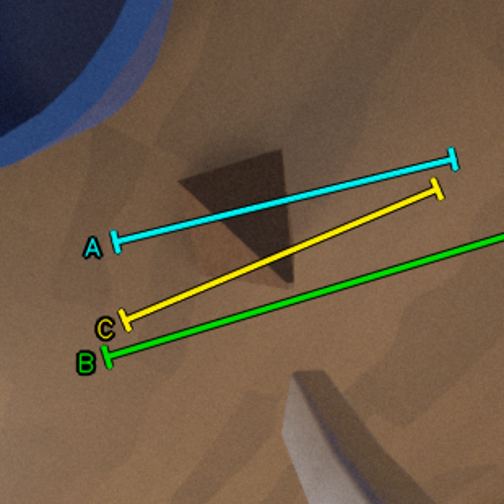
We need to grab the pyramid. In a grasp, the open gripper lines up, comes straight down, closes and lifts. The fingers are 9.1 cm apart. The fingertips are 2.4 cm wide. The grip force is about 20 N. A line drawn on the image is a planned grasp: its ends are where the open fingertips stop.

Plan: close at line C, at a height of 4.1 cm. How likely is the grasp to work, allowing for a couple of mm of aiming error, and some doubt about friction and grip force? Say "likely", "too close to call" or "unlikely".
likely
